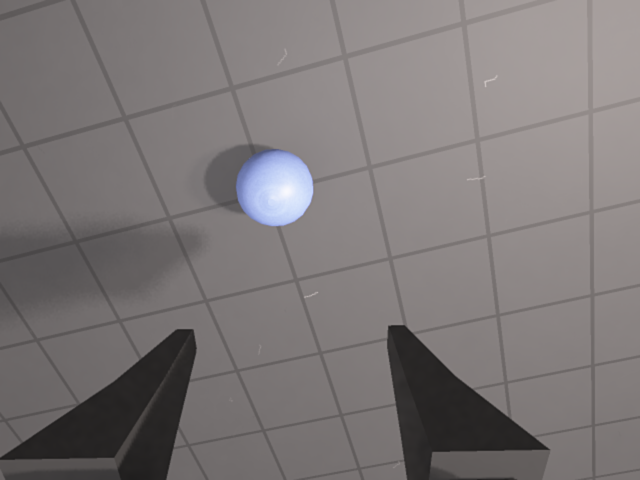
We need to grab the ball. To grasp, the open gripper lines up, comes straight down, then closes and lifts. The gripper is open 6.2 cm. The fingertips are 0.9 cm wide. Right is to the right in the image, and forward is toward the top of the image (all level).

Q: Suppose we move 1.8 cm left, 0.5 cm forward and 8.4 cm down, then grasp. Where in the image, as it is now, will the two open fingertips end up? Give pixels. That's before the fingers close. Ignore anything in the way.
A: (195, 217) and (326, 215)

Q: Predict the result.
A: It slips out of the fingers as they lift.

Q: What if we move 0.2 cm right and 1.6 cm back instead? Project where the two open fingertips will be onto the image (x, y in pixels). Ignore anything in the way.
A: (207, 375) and (391, 372)

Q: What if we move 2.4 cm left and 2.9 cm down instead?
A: (148, 289) and (312, 286)

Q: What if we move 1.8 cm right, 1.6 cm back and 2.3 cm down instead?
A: (261, 333) and (423, 330)

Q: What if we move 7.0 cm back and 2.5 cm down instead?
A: (226, 431) and (369, 428)
